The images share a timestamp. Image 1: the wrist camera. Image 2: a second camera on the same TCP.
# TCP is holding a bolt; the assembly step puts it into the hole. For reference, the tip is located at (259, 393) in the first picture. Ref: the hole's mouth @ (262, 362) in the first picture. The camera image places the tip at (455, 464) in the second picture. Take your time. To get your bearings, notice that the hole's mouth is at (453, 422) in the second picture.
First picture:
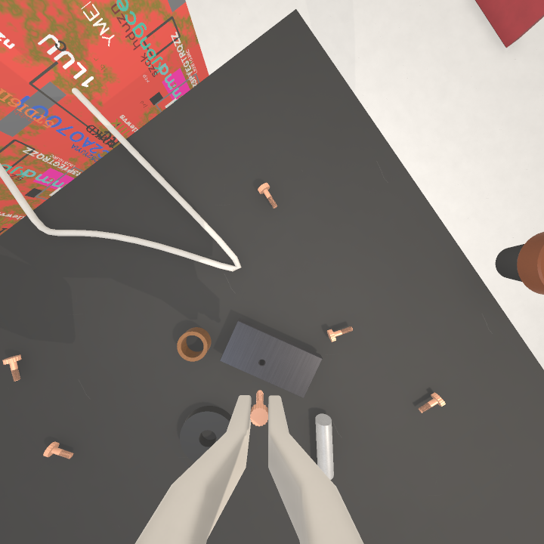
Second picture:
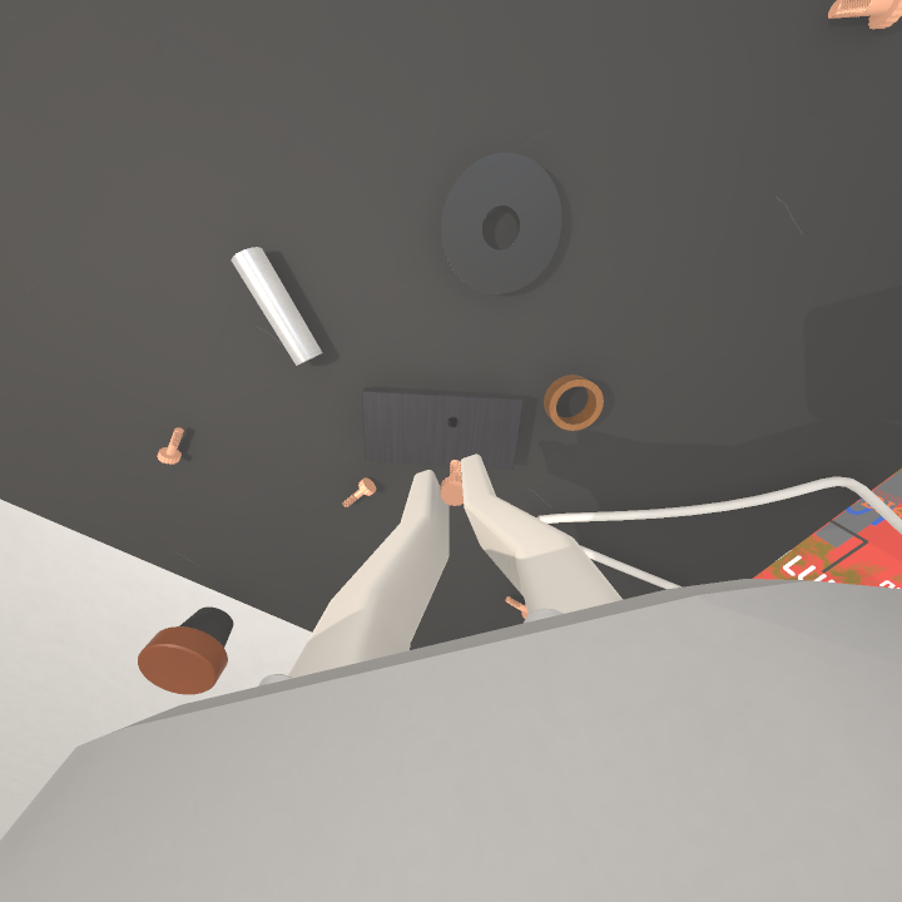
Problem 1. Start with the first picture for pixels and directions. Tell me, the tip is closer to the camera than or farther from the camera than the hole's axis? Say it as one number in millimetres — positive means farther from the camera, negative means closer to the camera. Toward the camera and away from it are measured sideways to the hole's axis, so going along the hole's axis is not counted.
-2

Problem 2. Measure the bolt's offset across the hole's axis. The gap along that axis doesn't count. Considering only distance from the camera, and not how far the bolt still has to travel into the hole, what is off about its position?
It is too close to the camera

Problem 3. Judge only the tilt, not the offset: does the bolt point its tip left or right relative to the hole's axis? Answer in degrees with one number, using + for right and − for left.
-1

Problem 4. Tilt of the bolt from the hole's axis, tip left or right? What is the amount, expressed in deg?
left, 1°
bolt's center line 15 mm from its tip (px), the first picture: (259, 410)
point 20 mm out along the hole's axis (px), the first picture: (261, 376)
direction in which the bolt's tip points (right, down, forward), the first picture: [-0.02, -0.01, 1.00]
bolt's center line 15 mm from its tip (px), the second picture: (455, 485)
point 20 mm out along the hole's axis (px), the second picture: (453, 438)
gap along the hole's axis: 41 mm
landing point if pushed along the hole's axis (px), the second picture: (454, 426)
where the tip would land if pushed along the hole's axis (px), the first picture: (261, 360)
